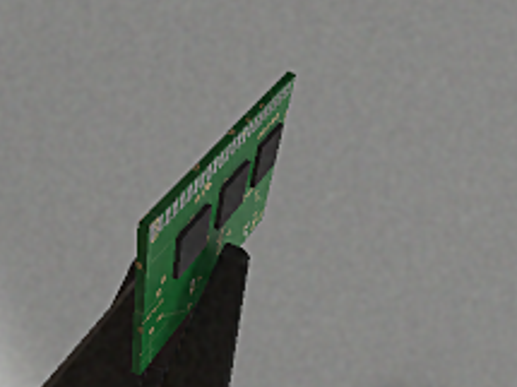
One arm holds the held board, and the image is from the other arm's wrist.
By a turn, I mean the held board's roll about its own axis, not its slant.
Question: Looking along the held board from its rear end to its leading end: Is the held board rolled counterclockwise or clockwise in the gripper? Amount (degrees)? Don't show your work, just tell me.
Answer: Counterclockwise, 12°
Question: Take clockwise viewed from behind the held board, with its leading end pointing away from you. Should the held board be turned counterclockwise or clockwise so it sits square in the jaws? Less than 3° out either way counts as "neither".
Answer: Clockwise
